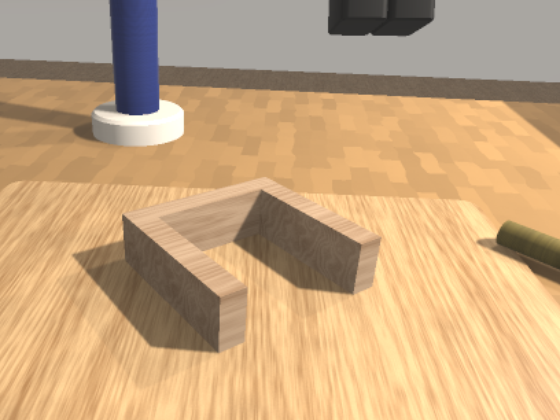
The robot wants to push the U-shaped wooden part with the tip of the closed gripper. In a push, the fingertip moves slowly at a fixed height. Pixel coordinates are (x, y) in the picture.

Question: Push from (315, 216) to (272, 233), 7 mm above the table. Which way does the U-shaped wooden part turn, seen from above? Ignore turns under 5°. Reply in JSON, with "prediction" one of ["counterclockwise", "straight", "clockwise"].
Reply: {"prediction": "straight"}
